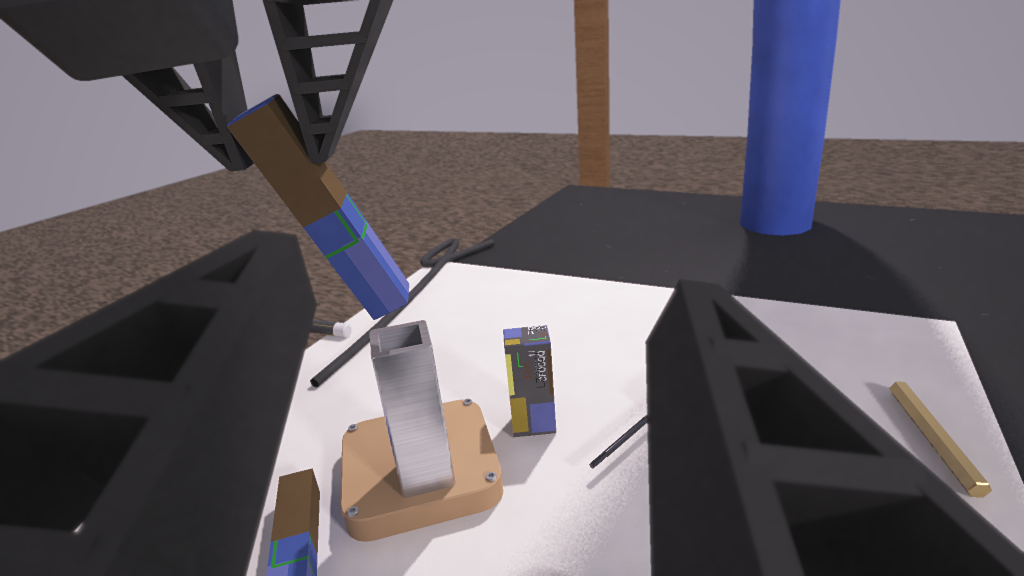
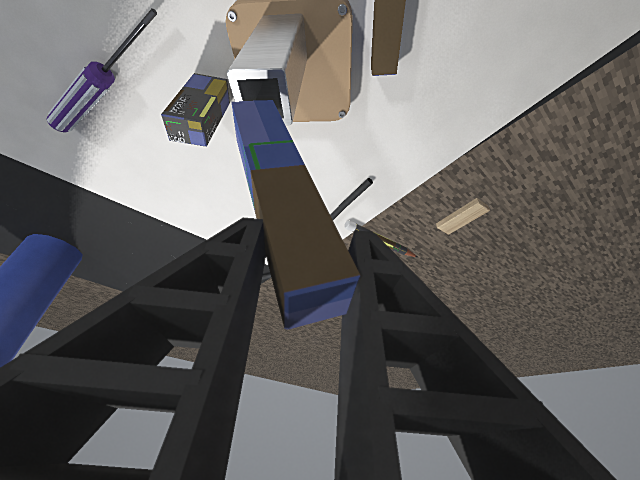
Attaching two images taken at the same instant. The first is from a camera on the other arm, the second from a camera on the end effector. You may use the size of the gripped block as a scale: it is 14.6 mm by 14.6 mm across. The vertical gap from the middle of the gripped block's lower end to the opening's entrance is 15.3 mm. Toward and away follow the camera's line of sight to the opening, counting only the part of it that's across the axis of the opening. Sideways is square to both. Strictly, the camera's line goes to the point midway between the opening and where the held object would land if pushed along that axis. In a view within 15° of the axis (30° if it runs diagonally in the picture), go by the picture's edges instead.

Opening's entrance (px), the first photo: (399, 337)
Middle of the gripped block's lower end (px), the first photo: (392, 302)
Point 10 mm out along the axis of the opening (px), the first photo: (395, 315)
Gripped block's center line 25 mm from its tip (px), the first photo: (355, 250)
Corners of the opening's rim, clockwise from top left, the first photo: (377, 332), (418, 324), (422, 343), (379, 352)
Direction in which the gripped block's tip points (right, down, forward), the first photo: [0.43, 0.76, 0.49]
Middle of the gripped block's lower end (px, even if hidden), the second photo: (253, 120)
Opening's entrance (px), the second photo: (261, 100)
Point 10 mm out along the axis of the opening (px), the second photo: (256, 112)
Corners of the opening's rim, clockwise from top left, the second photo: (236, 79), (277, 78), (284, 118), (247, 119)
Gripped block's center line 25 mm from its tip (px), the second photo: (266, 155)
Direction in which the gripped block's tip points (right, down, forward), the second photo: [-0.31, -0.72, 0.61]
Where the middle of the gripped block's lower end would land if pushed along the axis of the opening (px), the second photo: (261, 100)
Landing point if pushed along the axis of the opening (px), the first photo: (399, 337)
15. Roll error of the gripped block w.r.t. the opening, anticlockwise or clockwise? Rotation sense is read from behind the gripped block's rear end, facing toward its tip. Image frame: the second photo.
Clockwise
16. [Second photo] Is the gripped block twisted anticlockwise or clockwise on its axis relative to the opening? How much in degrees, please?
Clockwise, 9°
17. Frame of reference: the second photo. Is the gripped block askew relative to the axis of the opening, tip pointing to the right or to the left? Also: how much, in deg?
Left, 18°
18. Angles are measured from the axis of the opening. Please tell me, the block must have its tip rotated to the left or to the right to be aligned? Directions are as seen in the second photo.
To the right.
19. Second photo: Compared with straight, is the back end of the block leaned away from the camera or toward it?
Toward the camera
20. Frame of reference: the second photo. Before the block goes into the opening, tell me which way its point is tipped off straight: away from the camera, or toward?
Away
